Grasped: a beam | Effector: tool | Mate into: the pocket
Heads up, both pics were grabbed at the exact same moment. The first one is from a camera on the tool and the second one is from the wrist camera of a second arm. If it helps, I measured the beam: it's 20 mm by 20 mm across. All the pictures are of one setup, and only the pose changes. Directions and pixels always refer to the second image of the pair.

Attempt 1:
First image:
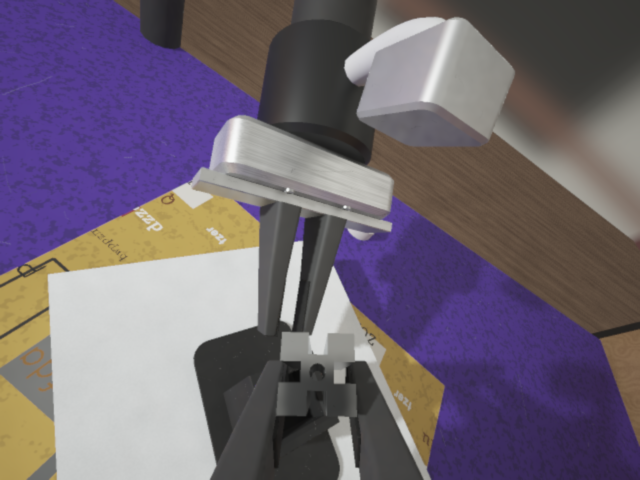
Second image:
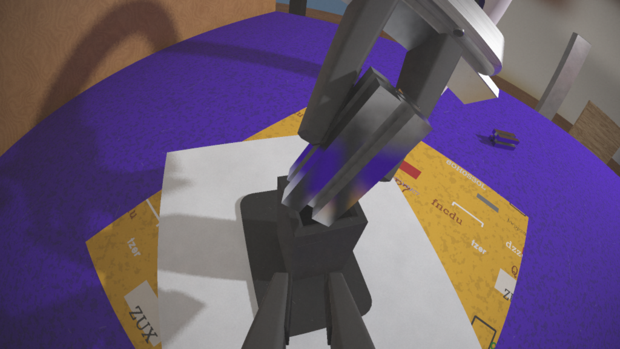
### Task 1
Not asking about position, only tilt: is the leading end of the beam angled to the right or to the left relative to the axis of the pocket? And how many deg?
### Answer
left, 25.5°
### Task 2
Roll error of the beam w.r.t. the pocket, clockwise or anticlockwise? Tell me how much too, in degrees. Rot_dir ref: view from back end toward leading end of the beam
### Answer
clockwise, 24.1°
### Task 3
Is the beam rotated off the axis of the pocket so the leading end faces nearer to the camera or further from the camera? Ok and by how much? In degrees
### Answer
nearer, 10.3°
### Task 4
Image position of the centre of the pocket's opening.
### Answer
x=321, y=198
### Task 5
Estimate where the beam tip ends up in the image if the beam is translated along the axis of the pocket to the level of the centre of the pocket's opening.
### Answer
x=306, y=210

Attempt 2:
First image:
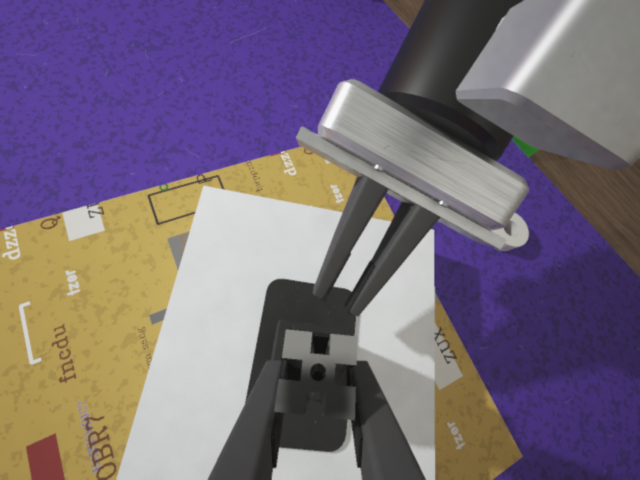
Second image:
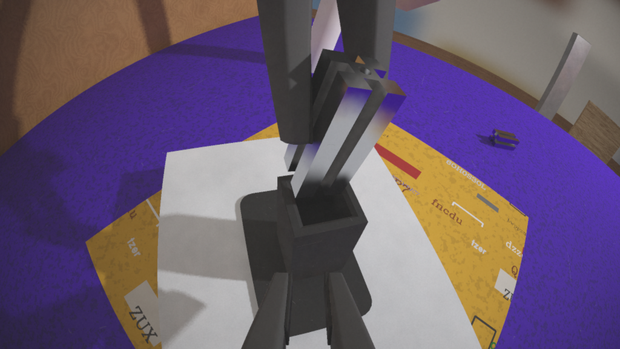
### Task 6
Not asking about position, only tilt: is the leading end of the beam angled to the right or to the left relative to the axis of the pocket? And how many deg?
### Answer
left, 11.7°
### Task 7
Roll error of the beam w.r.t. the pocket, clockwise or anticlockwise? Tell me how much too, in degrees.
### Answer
anticlockwise, 1.3°
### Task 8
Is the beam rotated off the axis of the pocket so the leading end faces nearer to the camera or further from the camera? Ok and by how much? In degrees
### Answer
further, 1.8°
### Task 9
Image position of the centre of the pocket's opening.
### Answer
x=321, y=198
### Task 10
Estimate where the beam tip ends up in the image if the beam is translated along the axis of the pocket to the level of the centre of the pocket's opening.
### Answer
x=309, y=189

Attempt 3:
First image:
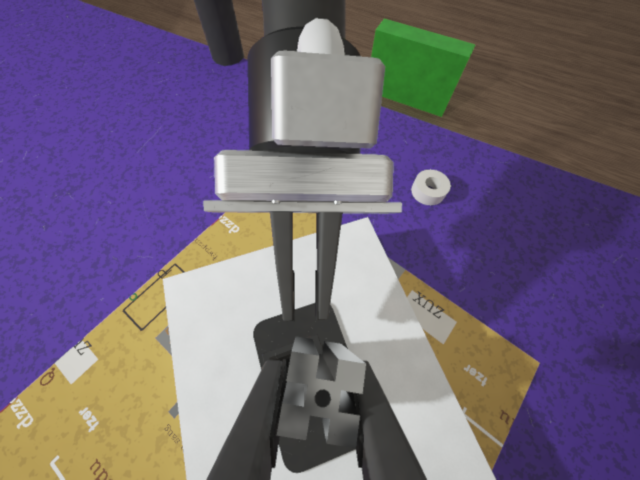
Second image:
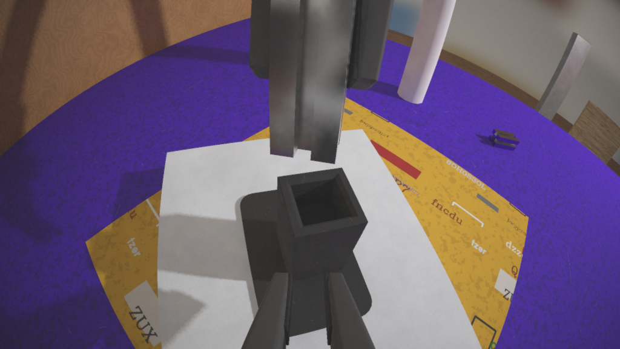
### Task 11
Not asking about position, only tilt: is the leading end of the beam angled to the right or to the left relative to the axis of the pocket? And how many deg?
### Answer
right, 4.0°
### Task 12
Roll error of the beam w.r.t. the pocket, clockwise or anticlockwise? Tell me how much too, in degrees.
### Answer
clockwise, 28.2°
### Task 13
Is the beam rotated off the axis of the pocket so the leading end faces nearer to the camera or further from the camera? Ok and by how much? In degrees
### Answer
nearer, 12.1°
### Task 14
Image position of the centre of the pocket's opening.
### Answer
x=321, y=198
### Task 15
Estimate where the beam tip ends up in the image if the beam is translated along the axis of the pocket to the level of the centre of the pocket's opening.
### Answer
x=301, y=201

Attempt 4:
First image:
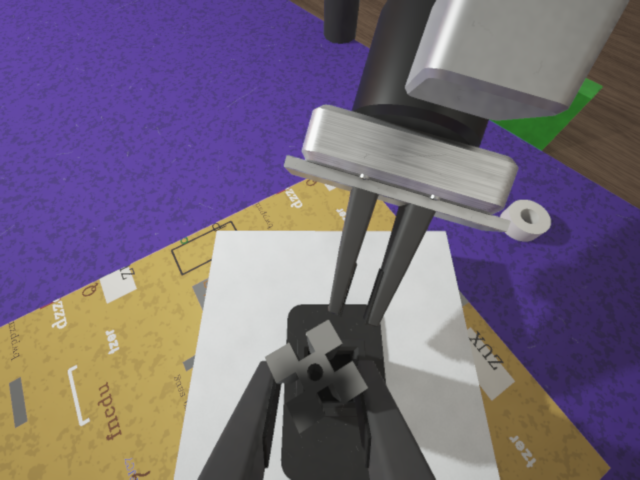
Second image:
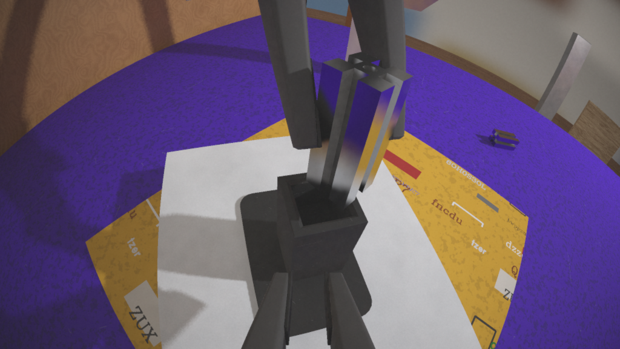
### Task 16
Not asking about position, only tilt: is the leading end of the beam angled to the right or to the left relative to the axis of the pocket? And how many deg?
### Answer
0.0°
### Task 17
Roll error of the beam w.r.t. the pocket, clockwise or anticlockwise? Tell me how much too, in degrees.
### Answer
anticlockwise, 29.5°
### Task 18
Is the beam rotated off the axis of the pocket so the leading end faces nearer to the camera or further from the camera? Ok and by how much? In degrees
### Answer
0.0°
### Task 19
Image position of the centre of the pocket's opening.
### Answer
x=321, y=198
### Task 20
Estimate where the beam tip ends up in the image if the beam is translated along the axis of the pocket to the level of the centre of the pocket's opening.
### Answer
x=336, y=194

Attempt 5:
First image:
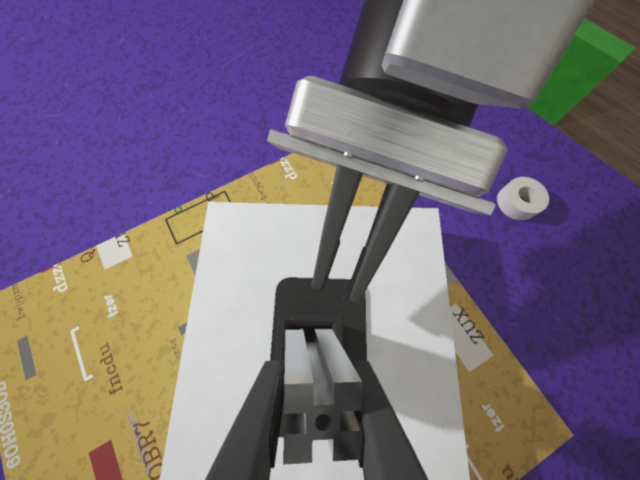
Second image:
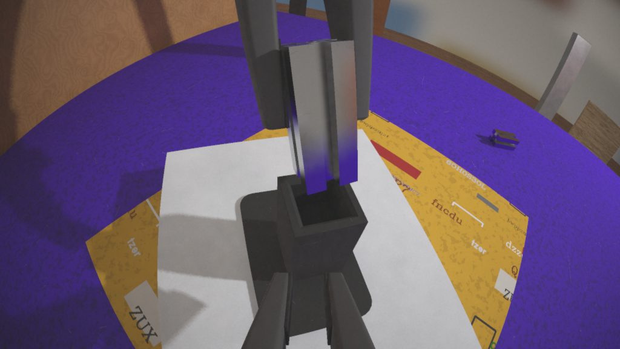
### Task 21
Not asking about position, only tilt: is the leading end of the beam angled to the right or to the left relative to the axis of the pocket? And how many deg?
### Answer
right, 14.0°
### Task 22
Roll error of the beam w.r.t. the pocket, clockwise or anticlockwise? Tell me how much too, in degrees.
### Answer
anticlockwise, 1.8°
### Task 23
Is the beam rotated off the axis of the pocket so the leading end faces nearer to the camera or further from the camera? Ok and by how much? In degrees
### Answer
nearer, 12.8°
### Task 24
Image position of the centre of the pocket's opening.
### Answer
x=321, y=198
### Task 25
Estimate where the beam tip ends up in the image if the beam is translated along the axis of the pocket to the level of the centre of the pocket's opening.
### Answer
x=319, y=194
